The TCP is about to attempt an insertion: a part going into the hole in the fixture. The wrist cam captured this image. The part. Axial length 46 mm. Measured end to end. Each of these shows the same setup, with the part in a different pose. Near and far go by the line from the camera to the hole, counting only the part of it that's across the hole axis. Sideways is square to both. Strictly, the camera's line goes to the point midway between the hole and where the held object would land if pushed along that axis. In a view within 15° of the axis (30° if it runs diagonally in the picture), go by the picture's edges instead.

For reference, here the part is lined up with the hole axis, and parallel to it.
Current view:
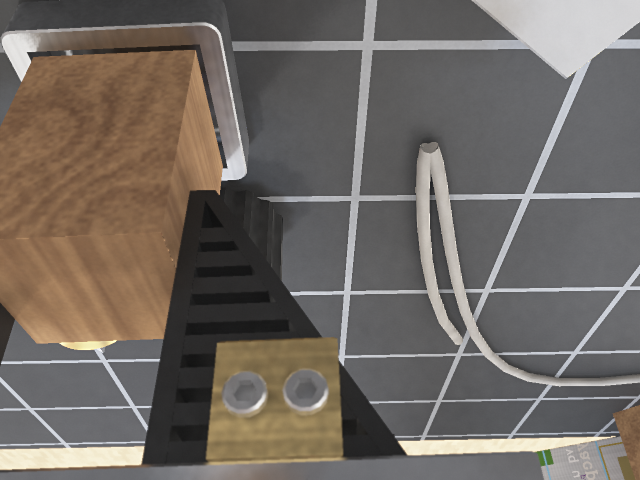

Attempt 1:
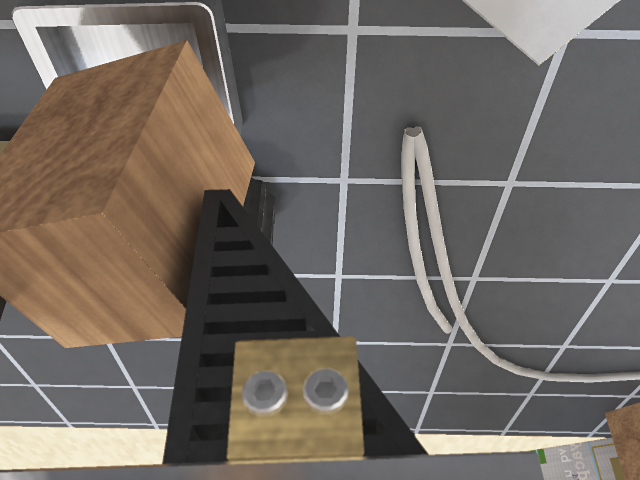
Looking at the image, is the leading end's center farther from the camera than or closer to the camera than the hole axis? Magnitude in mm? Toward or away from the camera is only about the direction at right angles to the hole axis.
4.5 mm closer
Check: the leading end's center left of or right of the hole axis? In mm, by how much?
6.8 mm right
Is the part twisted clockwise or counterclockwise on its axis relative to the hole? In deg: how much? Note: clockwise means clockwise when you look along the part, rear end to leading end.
17° counterclockwise
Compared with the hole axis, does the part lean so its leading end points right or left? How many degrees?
6° right
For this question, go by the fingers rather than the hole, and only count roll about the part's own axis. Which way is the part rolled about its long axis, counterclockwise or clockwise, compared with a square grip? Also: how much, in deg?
17° counterclockwise
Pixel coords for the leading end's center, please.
(159, 121)
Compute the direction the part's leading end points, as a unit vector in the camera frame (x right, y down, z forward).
[0.11, -0.75, 0.65]

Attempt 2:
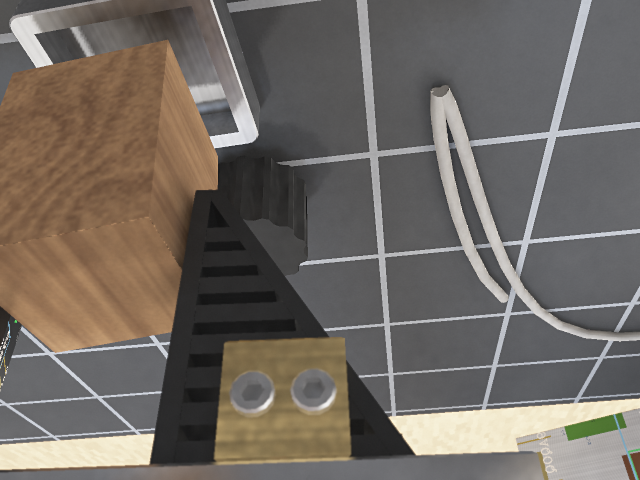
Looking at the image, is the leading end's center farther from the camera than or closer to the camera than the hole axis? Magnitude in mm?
2.5 mm farther
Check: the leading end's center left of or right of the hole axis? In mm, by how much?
2.5 mm left
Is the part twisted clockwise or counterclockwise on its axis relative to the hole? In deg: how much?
0°
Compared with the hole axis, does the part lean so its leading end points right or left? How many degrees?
4° left
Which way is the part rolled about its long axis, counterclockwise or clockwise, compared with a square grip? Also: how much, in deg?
8° counterclockwise
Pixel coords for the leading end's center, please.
(124, 118)
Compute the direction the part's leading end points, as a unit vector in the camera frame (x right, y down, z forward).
[-0.10, -0.78, 0.62]

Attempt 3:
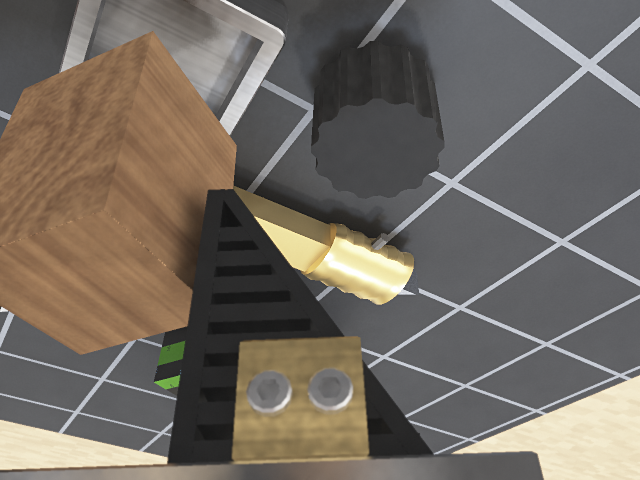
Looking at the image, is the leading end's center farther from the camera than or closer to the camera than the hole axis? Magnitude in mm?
4.5 mm farther
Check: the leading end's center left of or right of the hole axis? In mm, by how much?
2.1 mm left
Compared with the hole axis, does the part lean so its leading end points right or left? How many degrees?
4° left
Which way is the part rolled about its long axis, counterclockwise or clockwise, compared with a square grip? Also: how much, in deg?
21° counterclockwise
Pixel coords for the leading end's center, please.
(136, 118)
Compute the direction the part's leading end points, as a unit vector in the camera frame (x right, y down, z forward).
[-0.03, -0.78, 0.63]

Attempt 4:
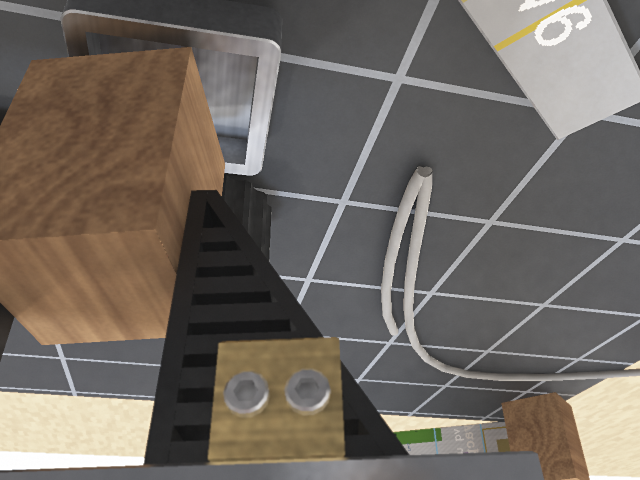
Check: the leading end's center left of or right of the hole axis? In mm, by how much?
7.4 mm left
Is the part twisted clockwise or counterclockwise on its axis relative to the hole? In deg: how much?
15° counterclockwise
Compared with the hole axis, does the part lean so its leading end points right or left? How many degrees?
1° right
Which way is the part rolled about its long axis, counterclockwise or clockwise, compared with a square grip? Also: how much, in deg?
2° counterclockwise
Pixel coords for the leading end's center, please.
(137, 116)
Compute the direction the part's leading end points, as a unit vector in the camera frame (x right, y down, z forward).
[-0.02, -0.79, 0.62]

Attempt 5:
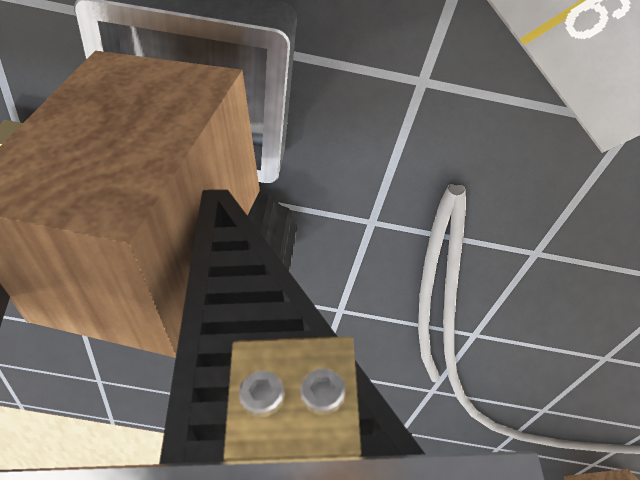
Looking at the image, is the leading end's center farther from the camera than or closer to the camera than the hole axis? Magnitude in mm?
2.1 mm farther
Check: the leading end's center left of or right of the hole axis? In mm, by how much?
0.8 mm right
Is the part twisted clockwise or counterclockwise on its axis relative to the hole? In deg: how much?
9° counterclockwise
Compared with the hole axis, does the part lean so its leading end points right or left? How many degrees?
9° right
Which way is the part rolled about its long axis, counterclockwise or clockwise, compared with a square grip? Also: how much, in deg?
1° clockwise
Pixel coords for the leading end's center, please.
(183, 125)
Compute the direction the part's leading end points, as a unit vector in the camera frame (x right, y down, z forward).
[0.26, -0.72, 0.64]

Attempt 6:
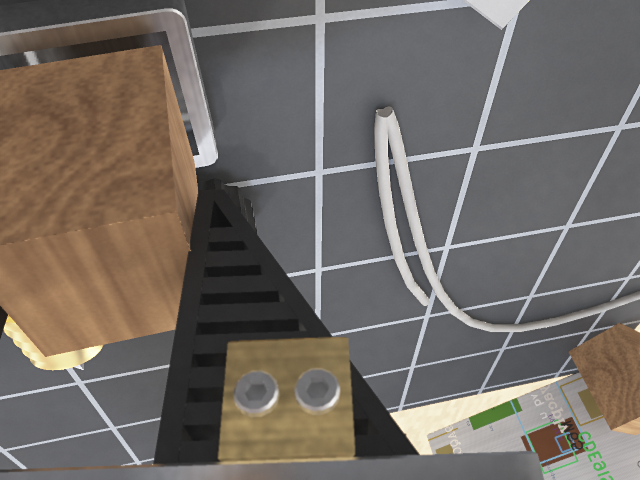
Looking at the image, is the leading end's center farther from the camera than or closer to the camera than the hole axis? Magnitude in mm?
0.4 mm farther
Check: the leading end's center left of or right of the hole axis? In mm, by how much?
0.2 mm left
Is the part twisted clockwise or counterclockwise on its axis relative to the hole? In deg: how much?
0°
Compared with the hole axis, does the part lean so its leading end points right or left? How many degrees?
0°
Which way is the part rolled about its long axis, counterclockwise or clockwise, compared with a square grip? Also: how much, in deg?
0°
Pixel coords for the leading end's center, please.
(106, 121)
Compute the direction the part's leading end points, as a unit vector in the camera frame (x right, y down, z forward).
[-0.22, -0.75, 0.62]

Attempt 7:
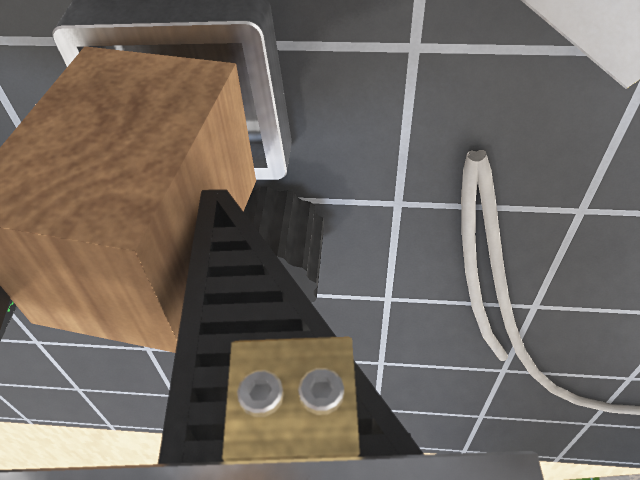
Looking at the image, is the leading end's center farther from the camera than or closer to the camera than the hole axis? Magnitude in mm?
0.4 mm closer
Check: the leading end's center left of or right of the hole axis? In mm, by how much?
0.2 mm left
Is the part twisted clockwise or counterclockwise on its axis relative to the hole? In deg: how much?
3° clockwise
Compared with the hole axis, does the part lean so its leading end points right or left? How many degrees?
8° right
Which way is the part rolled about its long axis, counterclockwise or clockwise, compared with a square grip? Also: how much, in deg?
0°
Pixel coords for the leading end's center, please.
(177, 118)
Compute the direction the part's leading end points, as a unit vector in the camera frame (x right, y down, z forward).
[0.23, -0.77, 0.60]
